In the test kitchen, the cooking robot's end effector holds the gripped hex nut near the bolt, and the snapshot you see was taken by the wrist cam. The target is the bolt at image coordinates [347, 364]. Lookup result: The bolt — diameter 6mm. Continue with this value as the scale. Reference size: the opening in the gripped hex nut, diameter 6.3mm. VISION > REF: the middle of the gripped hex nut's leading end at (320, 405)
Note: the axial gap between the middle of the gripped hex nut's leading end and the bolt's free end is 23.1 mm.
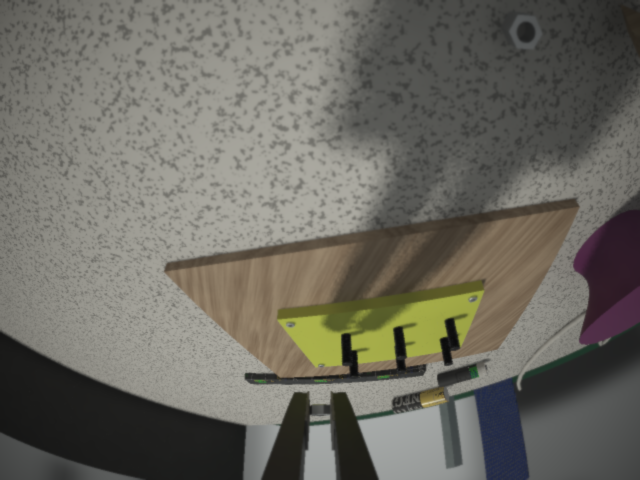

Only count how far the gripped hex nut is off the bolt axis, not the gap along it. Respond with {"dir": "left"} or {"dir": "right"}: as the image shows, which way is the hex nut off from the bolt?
{"dir": "left"}
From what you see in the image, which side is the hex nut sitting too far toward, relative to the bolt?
The left
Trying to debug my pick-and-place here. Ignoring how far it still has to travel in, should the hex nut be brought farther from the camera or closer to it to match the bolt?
Farther
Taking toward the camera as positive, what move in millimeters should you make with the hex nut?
-5.2 mm
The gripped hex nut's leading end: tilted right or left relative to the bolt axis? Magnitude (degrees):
0°
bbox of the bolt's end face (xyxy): [341, 363, 352, 366]
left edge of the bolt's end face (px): (341, 364)
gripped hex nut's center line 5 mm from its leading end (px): (320, 414)
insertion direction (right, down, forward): [0.00, -0.75, 0.66]
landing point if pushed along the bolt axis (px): (320, 362)
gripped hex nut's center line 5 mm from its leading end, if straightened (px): (320, 414)
